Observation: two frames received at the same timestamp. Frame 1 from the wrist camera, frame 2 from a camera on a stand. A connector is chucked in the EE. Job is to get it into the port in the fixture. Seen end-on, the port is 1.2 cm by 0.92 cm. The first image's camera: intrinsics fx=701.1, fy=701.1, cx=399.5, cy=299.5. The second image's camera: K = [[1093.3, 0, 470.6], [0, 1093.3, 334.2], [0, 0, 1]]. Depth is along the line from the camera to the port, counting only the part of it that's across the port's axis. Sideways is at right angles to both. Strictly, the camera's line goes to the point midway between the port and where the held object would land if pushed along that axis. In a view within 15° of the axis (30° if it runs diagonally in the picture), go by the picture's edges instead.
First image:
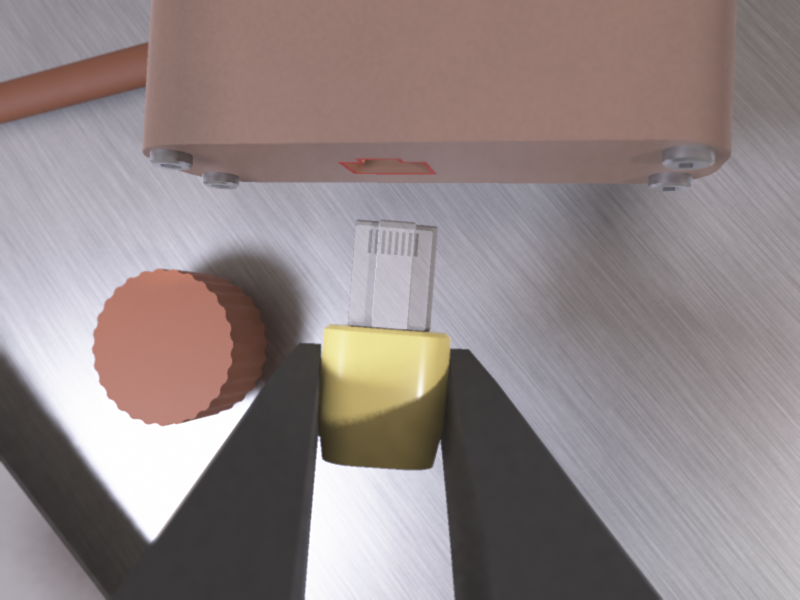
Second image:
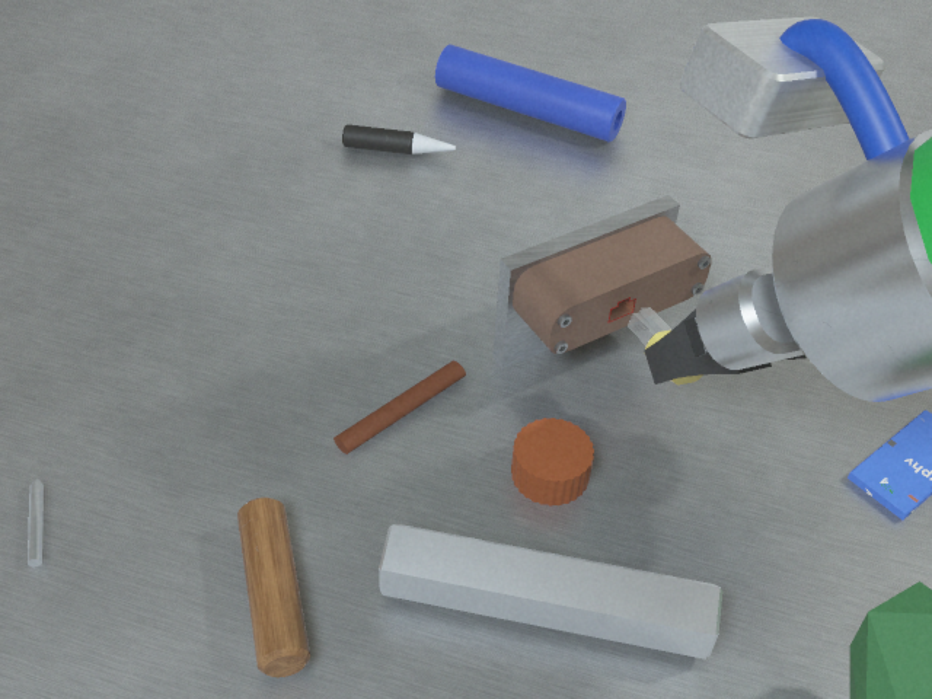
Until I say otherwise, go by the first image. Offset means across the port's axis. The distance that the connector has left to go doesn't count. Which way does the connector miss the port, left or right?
right
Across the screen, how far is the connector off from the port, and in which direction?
1.5 mm to the right
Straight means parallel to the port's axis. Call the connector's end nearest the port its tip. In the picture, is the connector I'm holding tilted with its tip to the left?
No
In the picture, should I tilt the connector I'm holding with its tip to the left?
Yes
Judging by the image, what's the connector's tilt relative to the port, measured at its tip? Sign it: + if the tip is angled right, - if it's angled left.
2°
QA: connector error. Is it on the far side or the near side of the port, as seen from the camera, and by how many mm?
Near side, 2.9 mm
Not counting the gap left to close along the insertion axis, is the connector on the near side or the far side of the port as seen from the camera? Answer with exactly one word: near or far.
near
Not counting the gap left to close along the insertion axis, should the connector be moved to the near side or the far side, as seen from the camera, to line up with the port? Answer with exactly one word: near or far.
far
